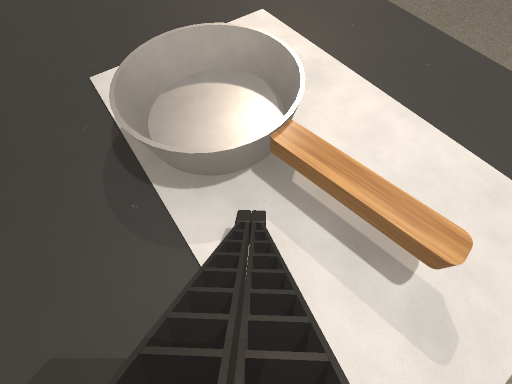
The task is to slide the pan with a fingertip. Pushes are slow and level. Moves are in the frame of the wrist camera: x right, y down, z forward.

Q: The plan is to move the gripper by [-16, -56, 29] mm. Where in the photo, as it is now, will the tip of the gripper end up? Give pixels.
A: [230, 140]

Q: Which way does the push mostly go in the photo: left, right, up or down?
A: up

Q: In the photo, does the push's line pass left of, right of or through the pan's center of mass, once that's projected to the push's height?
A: Through it

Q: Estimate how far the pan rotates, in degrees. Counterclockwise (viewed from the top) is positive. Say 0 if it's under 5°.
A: 0

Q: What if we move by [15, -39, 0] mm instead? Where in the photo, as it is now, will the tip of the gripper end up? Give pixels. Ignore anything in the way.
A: [275, 157]

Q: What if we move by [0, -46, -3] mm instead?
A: [251, 146]
